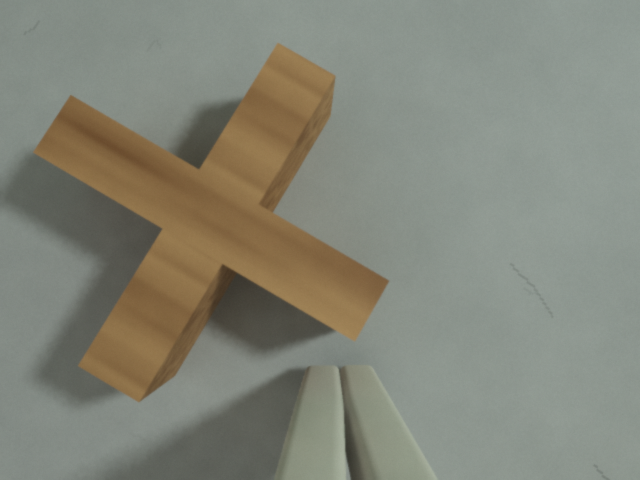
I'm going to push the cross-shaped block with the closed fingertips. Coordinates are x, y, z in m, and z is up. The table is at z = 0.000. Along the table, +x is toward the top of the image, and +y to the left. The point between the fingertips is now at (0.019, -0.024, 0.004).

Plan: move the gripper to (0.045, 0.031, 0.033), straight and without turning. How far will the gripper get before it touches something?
About 0.031 m
